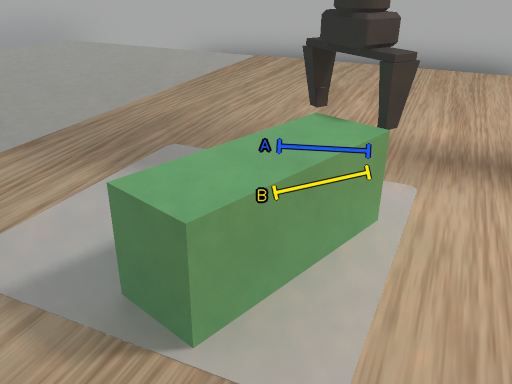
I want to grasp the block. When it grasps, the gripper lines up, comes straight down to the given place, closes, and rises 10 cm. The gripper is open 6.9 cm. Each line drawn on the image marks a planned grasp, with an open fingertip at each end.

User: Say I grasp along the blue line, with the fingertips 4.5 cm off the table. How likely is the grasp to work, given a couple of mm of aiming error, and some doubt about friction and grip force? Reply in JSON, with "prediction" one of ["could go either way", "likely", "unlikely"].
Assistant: {"prediction": "unlikely"}
